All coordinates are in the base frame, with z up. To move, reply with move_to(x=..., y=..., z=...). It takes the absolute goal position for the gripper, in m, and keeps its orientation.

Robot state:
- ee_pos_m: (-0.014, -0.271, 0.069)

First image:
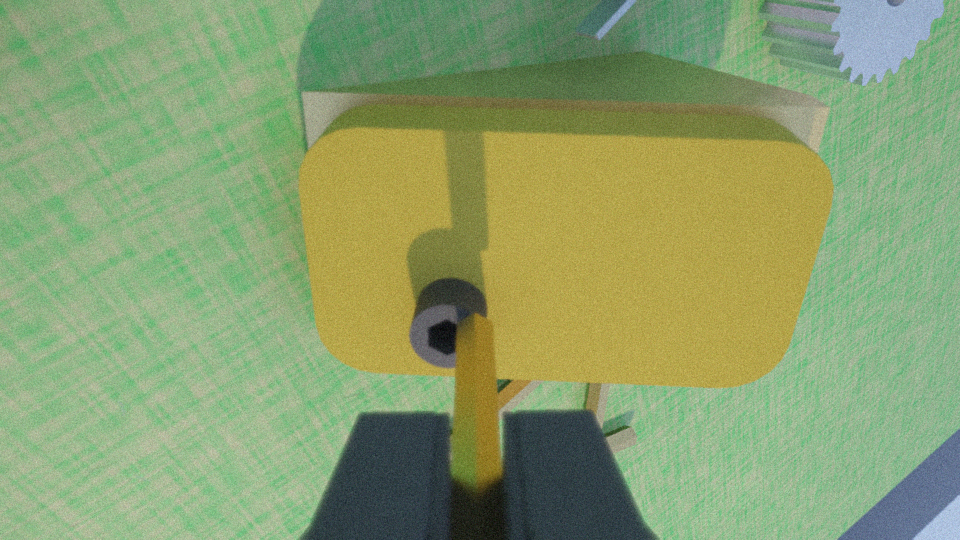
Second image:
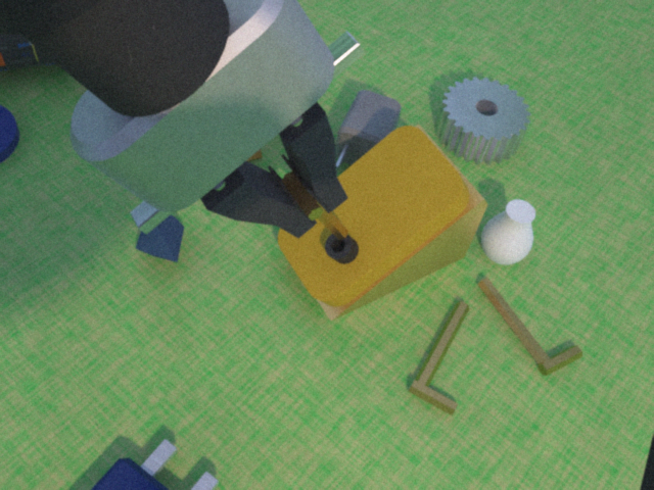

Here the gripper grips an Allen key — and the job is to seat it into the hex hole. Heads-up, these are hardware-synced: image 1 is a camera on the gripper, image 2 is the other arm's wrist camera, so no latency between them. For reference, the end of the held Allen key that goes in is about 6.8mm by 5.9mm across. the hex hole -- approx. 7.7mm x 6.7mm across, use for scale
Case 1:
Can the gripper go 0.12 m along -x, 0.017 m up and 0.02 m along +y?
move_to(x=-0.134, y=-0.251, z=0.086)
